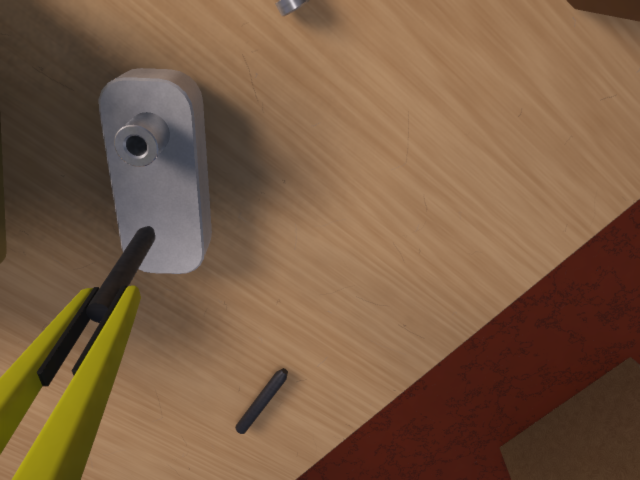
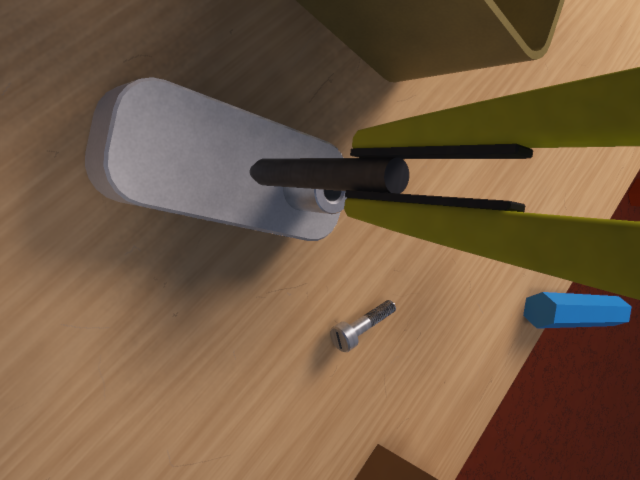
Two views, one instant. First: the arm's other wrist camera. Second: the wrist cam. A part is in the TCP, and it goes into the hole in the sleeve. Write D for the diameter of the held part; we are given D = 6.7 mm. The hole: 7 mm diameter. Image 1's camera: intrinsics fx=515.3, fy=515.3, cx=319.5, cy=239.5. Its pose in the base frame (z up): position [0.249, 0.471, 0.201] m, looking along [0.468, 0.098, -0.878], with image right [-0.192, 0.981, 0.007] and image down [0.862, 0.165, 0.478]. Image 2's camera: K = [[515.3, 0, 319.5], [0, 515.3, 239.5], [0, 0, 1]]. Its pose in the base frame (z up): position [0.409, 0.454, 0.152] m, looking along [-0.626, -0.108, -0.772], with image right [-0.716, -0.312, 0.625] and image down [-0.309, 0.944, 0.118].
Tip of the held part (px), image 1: (149, 230)
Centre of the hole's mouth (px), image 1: (135, 146)
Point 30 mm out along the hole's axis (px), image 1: (103, 180)
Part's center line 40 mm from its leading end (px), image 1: (109, 295)
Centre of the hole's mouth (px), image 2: (334, 189)
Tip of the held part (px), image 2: (255, 171)
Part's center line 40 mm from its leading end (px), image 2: (364, 175)
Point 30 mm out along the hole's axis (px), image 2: (411, 195)
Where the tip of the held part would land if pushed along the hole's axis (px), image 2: (248, 171)
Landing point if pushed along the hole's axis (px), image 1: (151, 226)

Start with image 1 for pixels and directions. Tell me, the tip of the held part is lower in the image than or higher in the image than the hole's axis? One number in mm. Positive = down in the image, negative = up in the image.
29.7

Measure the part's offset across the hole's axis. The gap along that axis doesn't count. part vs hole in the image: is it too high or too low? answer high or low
low

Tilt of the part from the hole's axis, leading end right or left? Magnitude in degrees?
0°

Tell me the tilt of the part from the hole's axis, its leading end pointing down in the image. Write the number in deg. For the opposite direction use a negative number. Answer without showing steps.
0

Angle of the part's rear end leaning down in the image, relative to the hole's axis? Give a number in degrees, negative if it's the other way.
0

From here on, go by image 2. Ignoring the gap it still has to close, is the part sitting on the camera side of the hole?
Yes

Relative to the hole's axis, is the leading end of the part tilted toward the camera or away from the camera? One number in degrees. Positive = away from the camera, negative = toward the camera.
0
